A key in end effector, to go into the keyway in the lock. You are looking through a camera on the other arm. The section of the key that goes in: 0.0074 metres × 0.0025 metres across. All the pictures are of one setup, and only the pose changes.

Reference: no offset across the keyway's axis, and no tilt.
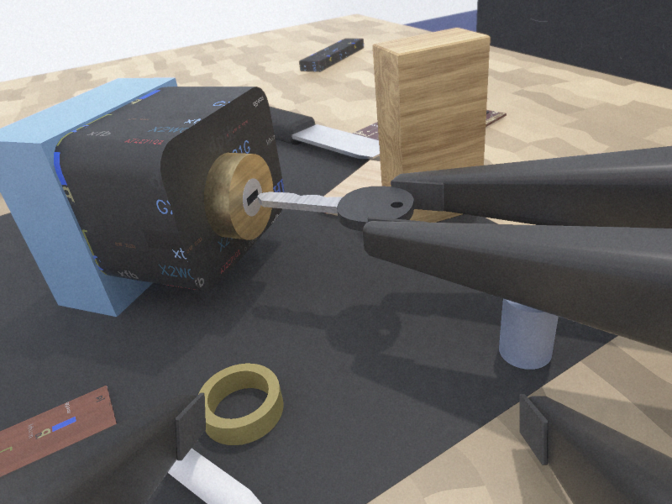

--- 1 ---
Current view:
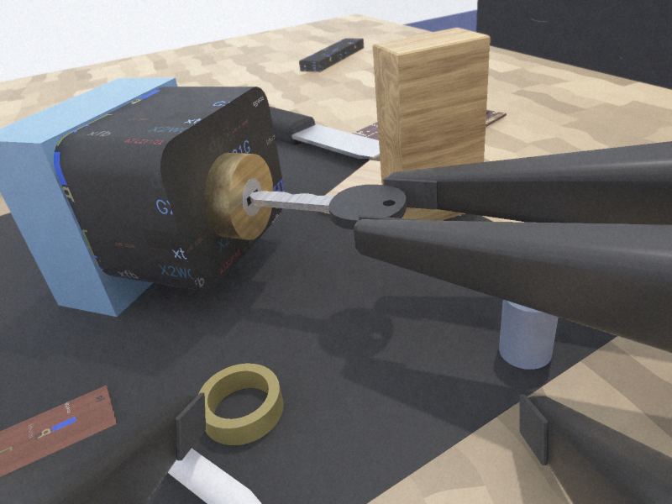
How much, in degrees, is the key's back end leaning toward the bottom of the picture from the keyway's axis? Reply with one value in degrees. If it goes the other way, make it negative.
0
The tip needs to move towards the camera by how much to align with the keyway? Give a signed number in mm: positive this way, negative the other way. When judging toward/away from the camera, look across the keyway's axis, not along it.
-2.0
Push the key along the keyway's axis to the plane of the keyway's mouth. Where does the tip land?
(249, 196)
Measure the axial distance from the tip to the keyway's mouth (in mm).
0.8

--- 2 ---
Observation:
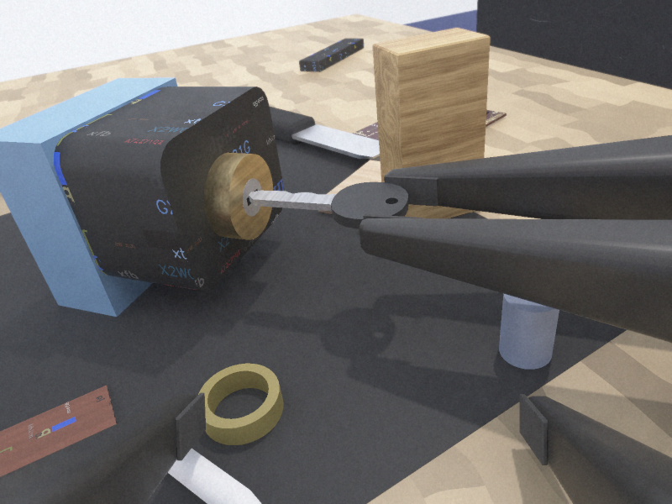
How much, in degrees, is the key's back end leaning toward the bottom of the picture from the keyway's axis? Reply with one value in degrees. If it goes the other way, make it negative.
-1
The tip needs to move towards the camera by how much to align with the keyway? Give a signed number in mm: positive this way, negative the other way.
-4.0
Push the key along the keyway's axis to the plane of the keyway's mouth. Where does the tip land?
(246, 196)
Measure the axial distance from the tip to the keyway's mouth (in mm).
1.5

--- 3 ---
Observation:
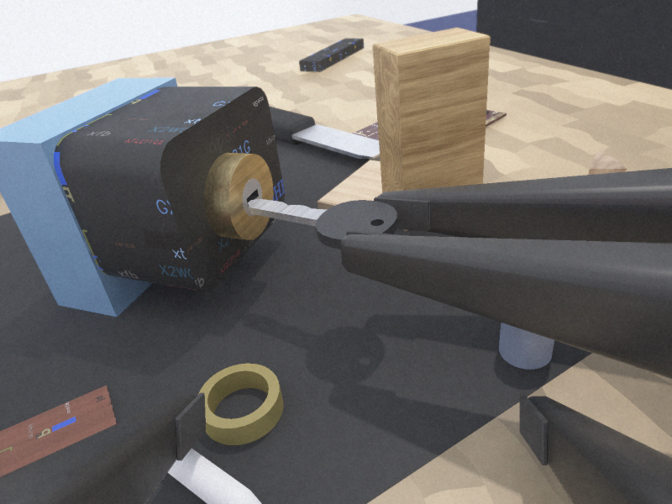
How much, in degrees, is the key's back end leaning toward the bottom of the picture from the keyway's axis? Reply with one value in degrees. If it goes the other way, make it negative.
4
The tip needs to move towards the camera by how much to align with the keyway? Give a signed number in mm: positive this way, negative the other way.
-3.7
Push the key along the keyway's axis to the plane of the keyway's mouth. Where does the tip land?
(246, 204)
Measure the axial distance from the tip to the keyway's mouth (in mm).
1.6

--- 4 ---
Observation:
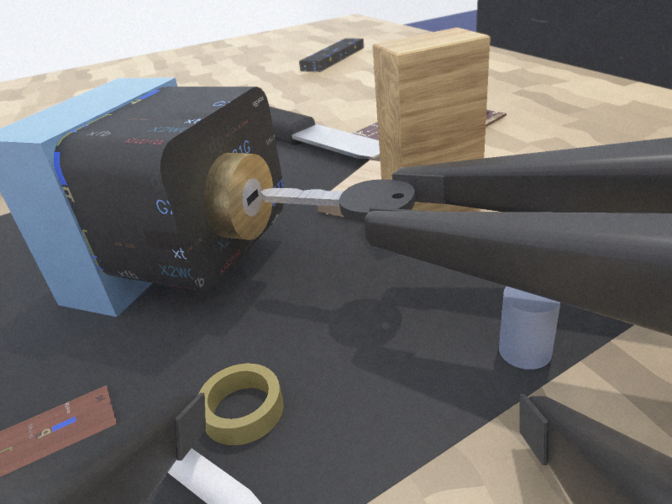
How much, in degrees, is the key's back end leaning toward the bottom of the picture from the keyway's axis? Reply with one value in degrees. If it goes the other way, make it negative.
-2
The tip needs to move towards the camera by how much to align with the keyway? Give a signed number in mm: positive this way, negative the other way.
3.2
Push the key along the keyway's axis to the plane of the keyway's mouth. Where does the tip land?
(257, 193)
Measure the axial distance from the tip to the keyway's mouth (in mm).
2.3

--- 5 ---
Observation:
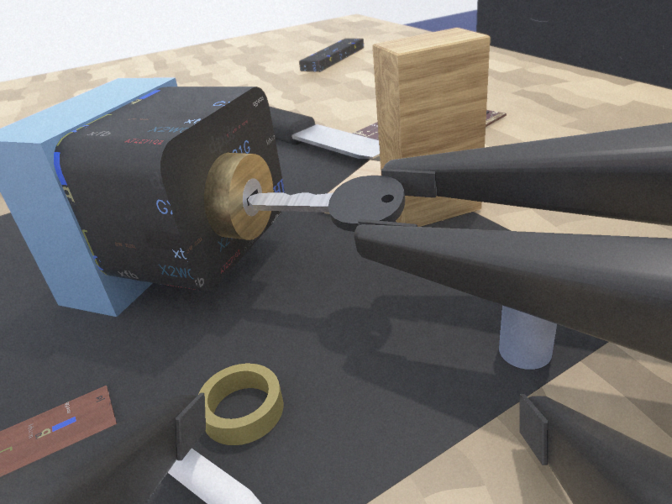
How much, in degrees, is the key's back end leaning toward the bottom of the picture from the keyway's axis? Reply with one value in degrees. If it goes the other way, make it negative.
-4
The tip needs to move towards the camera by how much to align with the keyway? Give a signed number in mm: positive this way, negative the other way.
-2.1
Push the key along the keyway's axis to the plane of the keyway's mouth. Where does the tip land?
(249, 200)
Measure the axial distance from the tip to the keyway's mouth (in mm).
0.3

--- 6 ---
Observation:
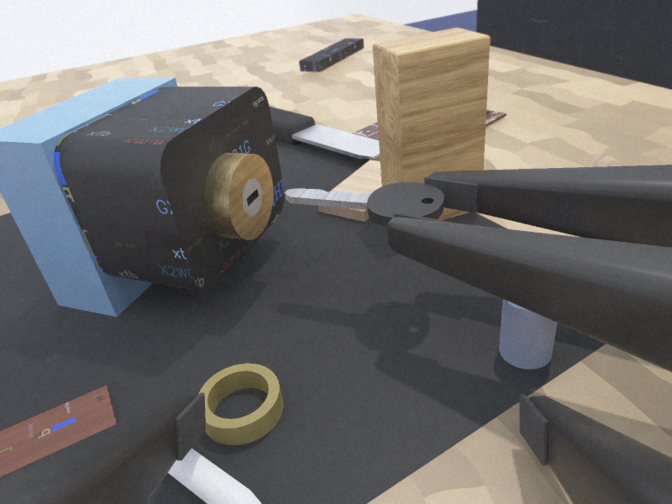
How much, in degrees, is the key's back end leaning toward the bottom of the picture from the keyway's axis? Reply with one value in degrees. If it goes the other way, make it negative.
0
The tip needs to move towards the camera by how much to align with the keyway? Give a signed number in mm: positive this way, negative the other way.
3.1
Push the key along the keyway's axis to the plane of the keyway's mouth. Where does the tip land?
(257, 192)
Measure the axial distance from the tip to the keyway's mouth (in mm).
11.7
